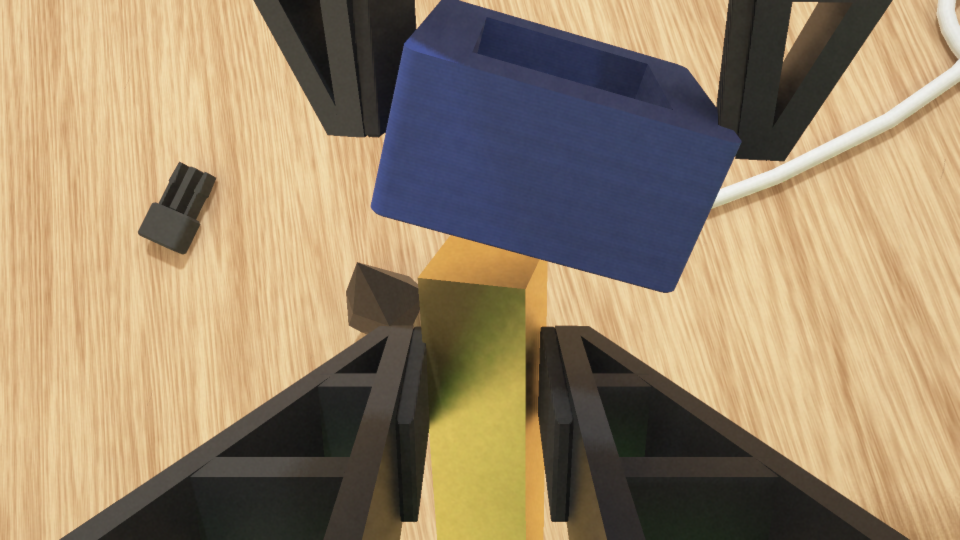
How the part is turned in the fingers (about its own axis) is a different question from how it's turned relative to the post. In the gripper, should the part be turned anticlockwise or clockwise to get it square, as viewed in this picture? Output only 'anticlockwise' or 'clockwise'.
clockwise
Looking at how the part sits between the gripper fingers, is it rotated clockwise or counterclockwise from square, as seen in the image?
Counterclockwise
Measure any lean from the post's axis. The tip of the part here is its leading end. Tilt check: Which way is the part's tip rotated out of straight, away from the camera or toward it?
The tip is rotated 2° away from the camera.
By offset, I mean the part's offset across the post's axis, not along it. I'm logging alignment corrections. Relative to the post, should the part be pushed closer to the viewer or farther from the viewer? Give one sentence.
It should be pushed farther from the viewer.
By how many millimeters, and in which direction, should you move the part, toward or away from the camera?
2 mm away from the camera
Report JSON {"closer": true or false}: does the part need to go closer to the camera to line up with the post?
{"closer": false}
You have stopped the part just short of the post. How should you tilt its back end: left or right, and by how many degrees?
Left, 16°
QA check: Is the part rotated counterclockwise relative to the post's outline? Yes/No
Yes
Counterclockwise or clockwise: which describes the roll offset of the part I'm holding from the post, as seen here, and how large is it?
Counterclockwise, 11°.
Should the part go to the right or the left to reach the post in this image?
The left
